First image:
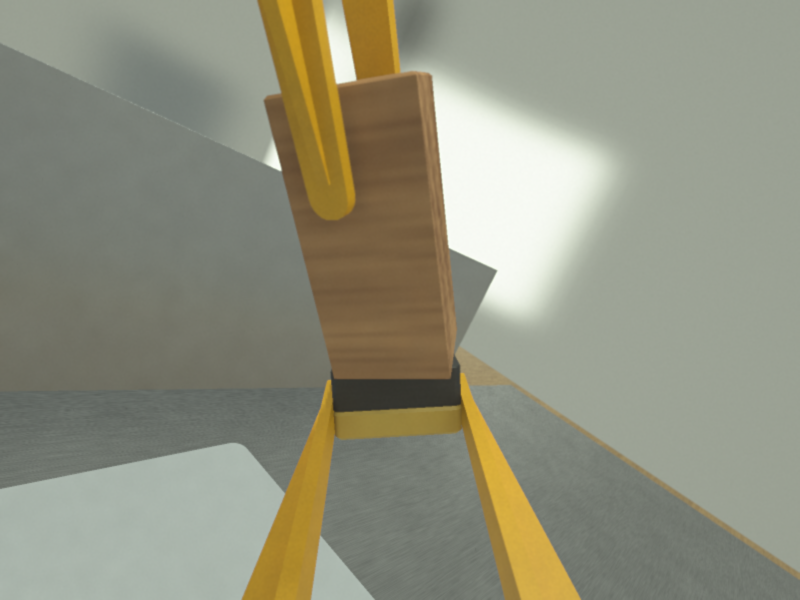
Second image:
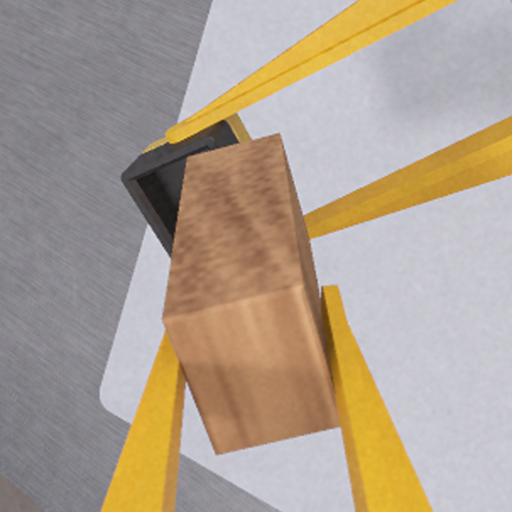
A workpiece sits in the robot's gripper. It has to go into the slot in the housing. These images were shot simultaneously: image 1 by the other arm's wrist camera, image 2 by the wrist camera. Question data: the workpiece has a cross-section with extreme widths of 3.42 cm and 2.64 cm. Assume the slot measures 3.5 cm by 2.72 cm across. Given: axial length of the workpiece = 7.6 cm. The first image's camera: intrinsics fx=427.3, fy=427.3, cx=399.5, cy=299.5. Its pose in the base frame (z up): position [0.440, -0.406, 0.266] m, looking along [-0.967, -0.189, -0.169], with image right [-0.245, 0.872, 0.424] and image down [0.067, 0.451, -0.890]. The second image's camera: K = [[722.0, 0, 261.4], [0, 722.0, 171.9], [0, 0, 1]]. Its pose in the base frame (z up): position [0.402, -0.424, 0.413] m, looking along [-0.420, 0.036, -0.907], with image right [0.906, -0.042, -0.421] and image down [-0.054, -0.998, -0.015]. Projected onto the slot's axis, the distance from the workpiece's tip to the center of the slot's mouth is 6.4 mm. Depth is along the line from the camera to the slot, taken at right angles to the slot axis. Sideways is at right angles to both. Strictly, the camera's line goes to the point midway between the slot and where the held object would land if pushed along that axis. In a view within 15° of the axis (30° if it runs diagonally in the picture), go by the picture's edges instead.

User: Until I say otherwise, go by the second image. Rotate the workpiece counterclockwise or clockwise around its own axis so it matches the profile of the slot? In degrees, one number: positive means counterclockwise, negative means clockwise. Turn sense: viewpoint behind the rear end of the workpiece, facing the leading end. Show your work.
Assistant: Across its leading end, its midline runs from (208, 208) to (292, 186)
Matched to the slot, that would run from (212, 216) to (288, 177)
So it's rolled about 14° clockwise
Answer: +14
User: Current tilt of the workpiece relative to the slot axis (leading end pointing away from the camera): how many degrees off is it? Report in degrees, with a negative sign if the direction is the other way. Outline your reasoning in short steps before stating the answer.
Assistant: Leading end at (250, 197)
50 mm back along its center line: (254, 297)
If it were straight, that would be at (190, 300)
The difference has a component of 30.3 px toward the camera
At about 3.5 px/mm, that's 30.3 / 3.5 = 8.7 mm
Its rear end leans asin(8.7 / 50) = 10° that way, so its leading end points away from the camera
Answer: +10
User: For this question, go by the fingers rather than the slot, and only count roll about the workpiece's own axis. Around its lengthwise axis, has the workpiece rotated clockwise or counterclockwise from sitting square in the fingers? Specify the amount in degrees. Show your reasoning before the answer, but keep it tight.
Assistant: Across its leading end, its midline runs from (208, 208) to (292, 186)
Square in the fingers, that would run from (206, 199) to (293, 195)
So it's rolled about 13° counterclockwise
Answer: 13° counterclockwise
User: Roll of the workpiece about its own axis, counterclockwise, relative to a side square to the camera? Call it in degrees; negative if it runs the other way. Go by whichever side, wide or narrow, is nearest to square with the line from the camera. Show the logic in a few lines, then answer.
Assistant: Across its leading end, its midline runs from (208, 208) to (292, 186)
Square to the camera, that would run from (206, 199) to (293, 195)
So it's rolled about 14° counterclockwise
Answer: +14
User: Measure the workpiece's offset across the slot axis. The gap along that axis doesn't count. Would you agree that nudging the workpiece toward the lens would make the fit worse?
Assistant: Yes
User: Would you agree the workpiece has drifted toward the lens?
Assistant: Yes
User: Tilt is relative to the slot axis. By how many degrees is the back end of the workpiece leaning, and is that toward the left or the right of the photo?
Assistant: 13°, toward the right.
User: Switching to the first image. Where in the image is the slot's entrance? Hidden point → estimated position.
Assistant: (394, 354)
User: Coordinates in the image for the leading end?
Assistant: (399, 354)
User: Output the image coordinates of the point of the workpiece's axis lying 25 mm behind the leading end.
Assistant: (387, 281)
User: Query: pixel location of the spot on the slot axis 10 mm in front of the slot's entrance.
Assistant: (393, 327)
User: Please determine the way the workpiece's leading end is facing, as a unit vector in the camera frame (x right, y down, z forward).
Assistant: [0.14, 0.89, 0.43]
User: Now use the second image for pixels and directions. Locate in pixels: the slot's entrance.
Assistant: (198, 214)
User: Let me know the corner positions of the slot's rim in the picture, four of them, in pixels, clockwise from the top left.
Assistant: (133, 182), (206, 150), (263, 248), (191, 273)
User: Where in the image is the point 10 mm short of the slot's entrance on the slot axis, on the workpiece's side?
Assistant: (187, 231)
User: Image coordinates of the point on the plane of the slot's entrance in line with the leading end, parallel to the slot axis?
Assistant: (255, 187)
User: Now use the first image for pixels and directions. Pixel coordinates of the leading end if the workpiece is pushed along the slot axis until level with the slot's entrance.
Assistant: (400, 374)
